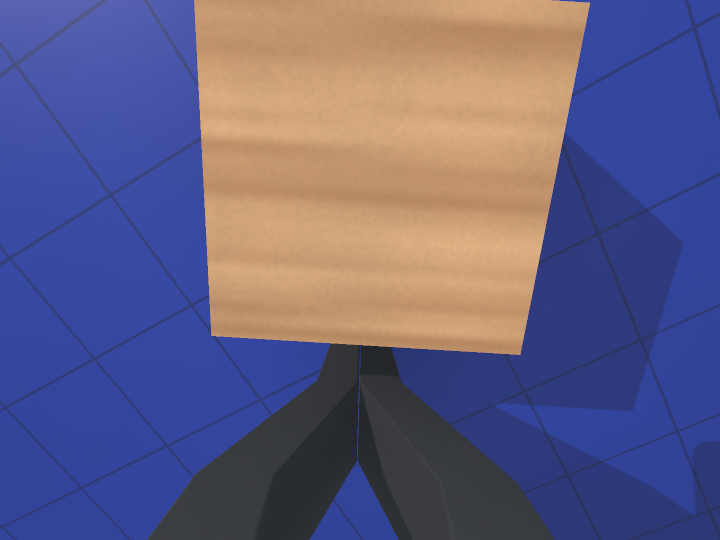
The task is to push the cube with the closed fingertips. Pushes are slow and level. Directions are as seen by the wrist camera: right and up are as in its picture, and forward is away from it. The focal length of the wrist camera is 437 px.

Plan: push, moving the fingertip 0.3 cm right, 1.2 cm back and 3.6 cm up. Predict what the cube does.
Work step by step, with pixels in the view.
The push goes from (359, 371) to (370, 233).
In the view, it goes mostly up.
The center of mass is at (374, 172). Projected to the push's height, it's at (373, 165).
The push's line passes through the center of mass.
Pushing up, through the center of mass, slides it with almost no turn.
Answer: It slides along with almost no turn.

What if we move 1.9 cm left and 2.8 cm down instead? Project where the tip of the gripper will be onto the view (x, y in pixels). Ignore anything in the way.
(289, 477)

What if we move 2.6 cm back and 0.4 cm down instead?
(359, 421)

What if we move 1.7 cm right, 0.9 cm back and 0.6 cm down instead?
(430, 401)
